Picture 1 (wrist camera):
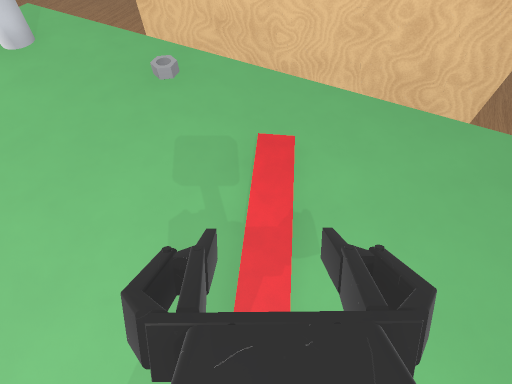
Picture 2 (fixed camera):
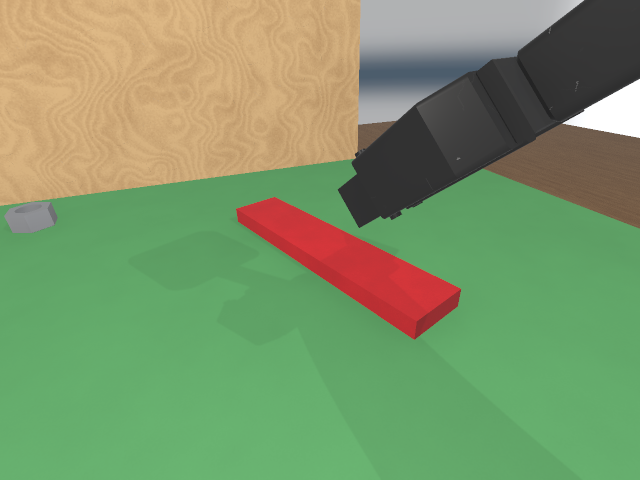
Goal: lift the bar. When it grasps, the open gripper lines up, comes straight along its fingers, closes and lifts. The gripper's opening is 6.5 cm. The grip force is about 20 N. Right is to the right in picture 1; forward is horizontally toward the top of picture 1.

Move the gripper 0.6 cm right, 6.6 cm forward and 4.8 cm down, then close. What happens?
The fingers miss it, and close on air.

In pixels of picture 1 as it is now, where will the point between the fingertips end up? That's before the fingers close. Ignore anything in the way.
(271, 198)

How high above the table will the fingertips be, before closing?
2.2 cm

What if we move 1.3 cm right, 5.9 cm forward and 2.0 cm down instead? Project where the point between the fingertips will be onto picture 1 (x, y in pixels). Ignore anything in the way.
(282, 186)

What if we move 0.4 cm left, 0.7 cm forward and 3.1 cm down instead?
(261, 252)

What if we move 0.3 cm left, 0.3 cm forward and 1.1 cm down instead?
(264, 246)

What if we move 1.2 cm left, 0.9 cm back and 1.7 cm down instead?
(249, 267)
